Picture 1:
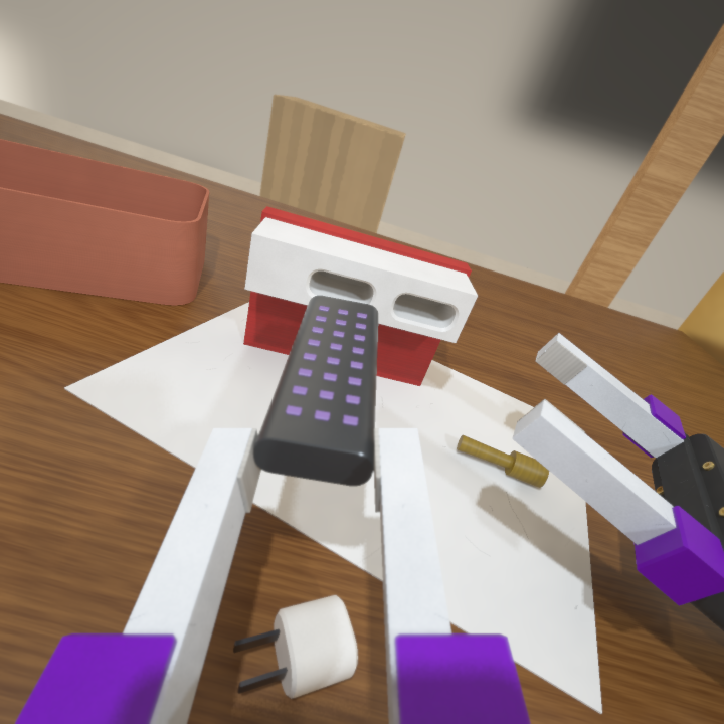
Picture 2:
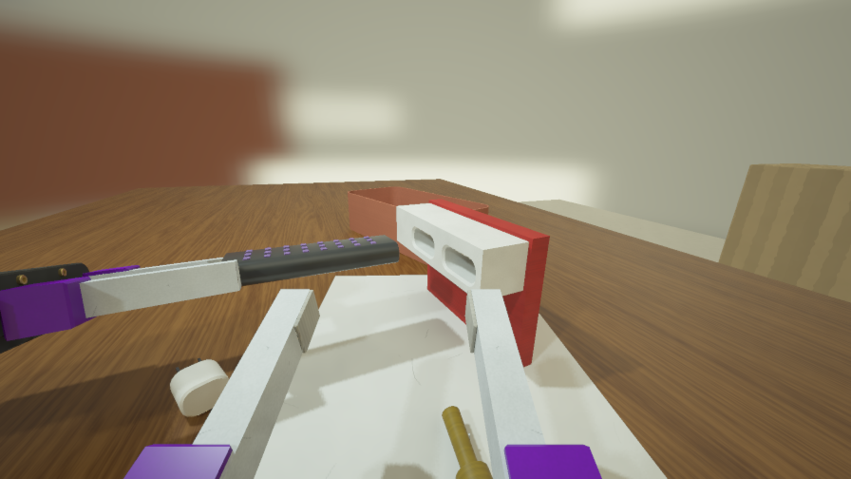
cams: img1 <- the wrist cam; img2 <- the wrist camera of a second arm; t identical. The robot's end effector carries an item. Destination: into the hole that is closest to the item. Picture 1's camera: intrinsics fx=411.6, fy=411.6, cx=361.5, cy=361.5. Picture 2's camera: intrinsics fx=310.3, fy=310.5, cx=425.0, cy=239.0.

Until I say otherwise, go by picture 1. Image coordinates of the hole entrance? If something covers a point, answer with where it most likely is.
(341, 290)
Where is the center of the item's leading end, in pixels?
(343, 312)
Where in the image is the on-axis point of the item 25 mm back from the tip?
(339, 333)
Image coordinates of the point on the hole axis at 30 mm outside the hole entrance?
(338, 311)
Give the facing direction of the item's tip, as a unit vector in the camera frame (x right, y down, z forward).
[0.05, -0.54, 0.84]
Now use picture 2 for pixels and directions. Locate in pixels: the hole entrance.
(422, 242)
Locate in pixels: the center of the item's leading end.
(391, 247)
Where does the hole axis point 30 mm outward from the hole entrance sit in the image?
(389, 246)
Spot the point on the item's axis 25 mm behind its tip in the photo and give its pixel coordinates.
(360, 251)
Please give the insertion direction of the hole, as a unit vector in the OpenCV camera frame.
[0.89, -0.13, 0.44]
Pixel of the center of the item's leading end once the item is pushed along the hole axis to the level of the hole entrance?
(423, 243)
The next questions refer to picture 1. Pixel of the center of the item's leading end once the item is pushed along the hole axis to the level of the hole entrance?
(345, 291)
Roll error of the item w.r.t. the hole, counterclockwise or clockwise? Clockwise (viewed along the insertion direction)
counterclockwise
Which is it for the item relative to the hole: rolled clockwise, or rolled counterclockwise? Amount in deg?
5 degrees counterclockwise
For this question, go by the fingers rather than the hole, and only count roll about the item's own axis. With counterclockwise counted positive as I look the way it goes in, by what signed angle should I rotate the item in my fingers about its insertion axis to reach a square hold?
10°
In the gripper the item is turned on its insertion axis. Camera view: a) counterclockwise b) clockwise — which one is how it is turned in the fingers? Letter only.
b
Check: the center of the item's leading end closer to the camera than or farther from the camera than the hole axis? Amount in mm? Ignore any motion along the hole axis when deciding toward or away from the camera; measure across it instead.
0.3 mm farther
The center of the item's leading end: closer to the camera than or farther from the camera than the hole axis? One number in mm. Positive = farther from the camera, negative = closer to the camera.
0.3
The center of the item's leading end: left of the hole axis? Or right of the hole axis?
right
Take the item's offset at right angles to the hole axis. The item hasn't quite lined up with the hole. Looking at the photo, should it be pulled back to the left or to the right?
It should be pulled back to the left.
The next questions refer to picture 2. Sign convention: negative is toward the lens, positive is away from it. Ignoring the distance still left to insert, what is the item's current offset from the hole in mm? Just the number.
-2.8
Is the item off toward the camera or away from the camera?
toward the camera
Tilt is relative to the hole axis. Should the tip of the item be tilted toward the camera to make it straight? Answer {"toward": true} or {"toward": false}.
{"toward": false}
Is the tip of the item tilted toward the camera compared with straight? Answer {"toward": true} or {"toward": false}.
{"toward": true}
